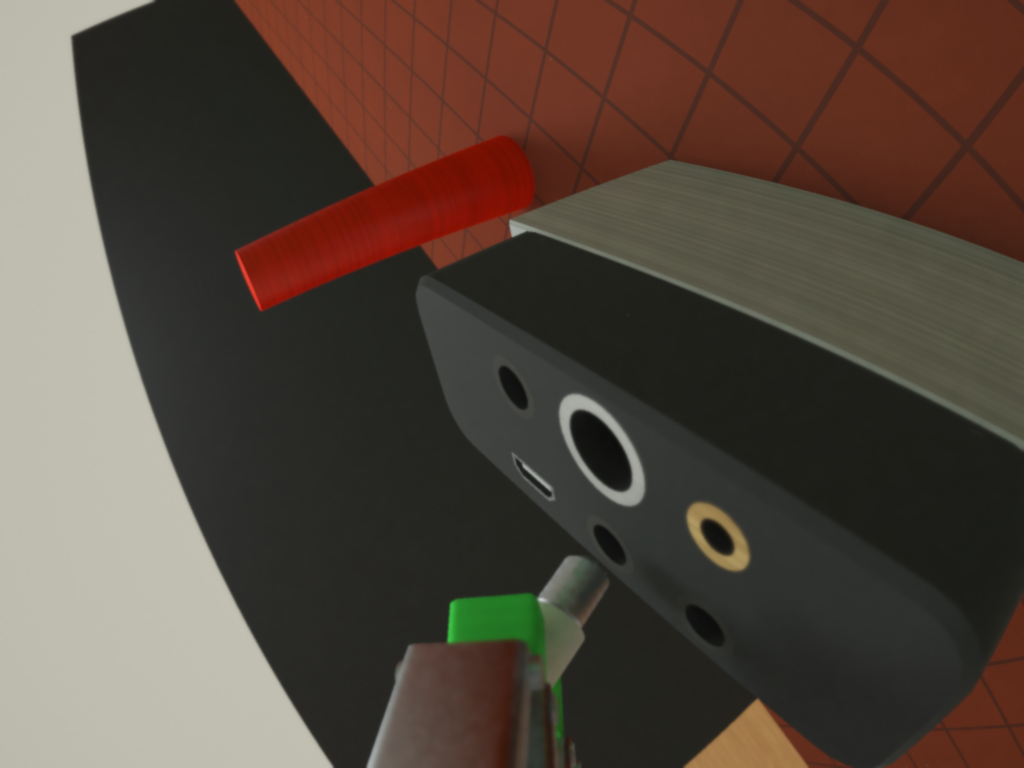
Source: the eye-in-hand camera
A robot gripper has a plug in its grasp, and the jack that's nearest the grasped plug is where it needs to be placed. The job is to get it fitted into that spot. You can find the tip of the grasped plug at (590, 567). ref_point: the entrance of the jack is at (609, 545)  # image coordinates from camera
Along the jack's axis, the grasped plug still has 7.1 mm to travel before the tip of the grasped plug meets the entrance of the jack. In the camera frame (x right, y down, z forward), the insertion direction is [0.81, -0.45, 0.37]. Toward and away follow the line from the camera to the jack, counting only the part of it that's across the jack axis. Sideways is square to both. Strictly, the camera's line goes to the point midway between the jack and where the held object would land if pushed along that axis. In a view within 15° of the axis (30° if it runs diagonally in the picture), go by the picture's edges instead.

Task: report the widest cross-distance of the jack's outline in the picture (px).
49 px
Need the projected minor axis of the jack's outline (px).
18 px
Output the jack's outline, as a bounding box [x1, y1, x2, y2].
[593, 524, 626, 565]
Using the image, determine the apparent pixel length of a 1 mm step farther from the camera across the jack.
1.8
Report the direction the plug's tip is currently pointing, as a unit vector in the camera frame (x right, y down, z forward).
[0.55, -0.57, 0.61]
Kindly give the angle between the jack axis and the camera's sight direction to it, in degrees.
69°
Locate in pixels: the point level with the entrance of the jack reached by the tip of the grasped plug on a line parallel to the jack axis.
(617, 547)
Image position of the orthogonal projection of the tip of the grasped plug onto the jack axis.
(583, 564)
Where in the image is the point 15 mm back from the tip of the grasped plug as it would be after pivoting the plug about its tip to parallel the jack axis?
(528, 610)
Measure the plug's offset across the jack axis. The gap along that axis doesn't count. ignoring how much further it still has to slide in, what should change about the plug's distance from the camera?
make it farther
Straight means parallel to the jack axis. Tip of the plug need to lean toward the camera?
Yes
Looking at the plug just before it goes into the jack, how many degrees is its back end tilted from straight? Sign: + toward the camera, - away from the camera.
+12°
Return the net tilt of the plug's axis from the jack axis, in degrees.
21°
